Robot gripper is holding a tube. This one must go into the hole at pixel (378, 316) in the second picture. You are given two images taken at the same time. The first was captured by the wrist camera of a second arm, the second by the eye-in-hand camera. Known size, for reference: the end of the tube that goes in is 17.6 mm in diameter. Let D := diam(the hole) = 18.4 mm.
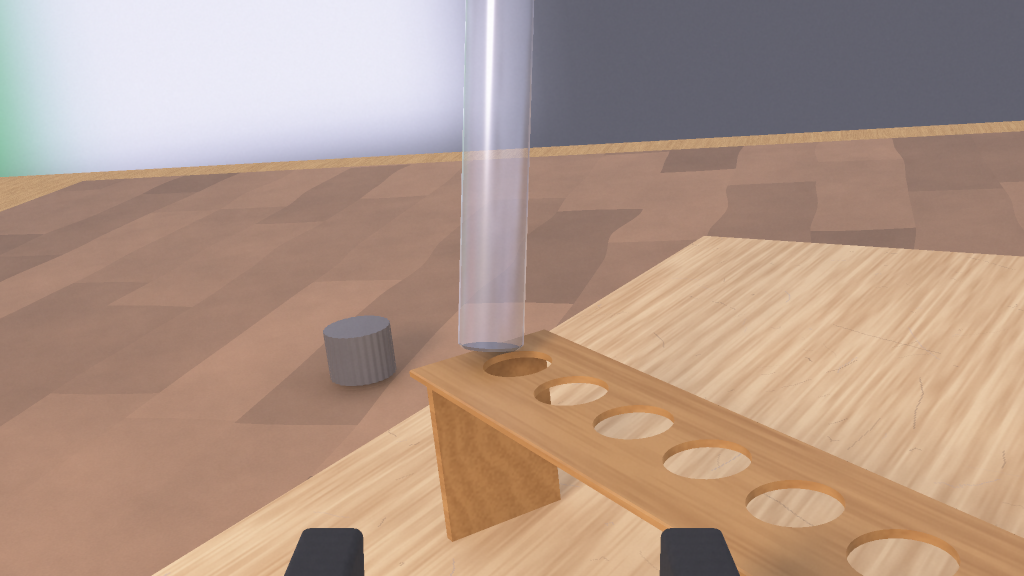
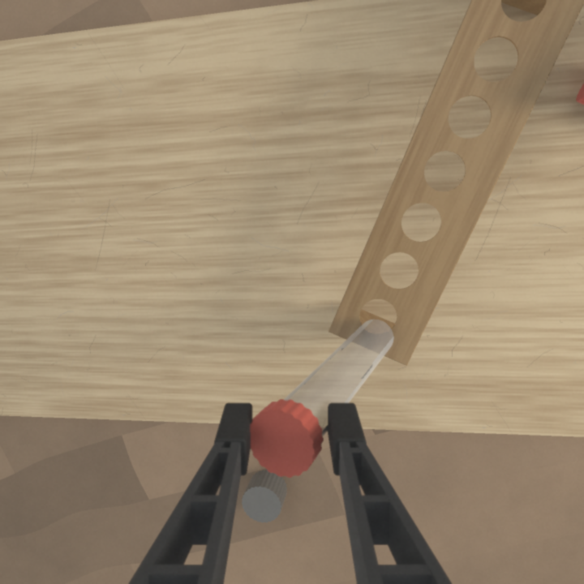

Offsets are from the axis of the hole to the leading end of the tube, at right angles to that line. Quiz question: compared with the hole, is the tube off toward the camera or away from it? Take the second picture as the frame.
Away from it
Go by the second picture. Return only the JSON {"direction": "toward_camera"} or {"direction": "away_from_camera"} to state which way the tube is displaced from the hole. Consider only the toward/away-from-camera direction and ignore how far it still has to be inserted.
{"direction": "away_from_camera"}
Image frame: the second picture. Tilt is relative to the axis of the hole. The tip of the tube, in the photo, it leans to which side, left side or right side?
right
